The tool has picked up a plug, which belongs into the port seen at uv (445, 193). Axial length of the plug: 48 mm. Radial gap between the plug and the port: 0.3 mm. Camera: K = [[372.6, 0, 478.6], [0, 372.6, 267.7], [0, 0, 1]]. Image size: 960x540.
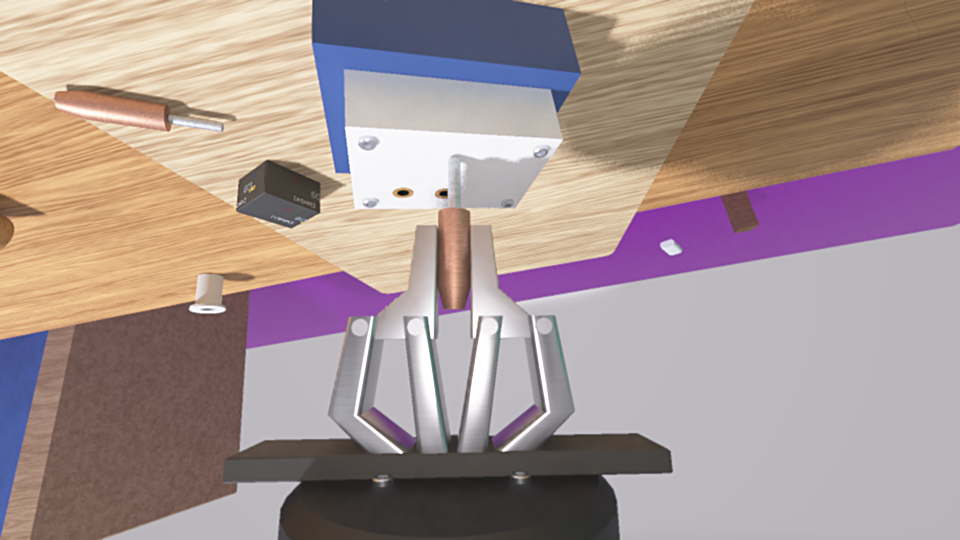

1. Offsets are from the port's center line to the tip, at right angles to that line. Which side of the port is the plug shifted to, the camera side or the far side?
The camera side, 22.1 mm.
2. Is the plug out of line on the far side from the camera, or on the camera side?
On the camera side, 22.1 mm.
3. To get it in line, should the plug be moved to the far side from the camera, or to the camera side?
To the far side from the camera, 22.1 mm.
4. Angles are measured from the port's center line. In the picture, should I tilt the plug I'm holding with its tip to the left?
Yes
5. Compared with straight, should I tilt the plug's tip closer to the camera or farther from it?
Farther from the camera.
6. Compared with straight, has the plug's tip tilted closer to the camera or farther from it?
Closer to the camera.
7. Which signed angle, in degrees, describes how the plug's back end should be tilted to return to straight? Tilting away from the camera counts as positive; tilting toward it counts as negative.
-10°
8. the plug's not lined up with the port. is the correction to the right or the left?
to the left
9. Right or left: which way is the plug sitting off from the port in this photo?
right
